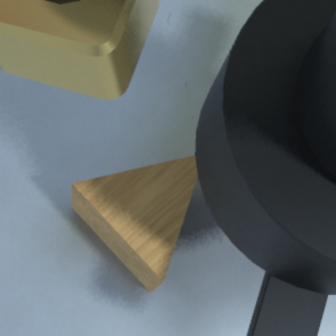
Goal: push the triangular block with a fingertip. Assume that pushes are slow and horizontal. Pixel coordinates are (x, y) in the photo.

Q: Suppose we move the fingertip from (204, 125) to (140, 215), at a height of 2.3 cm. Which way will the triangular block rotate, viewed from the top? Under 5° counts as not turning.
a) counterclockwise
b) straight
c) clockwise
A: c
